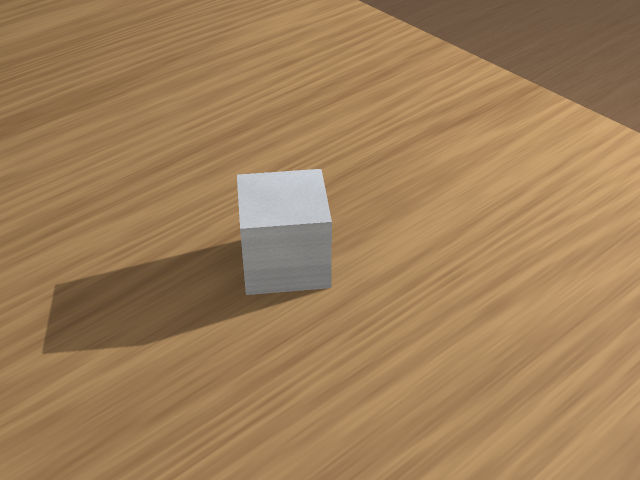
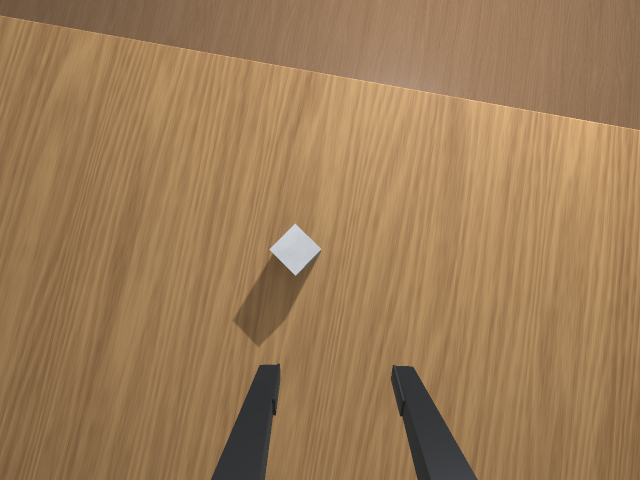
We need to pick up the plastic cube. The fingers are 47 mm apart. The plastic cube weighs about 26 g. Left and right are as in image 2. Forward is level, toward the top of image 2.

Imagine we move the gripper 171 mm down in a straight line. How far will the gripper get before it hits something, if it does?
About 165 mm
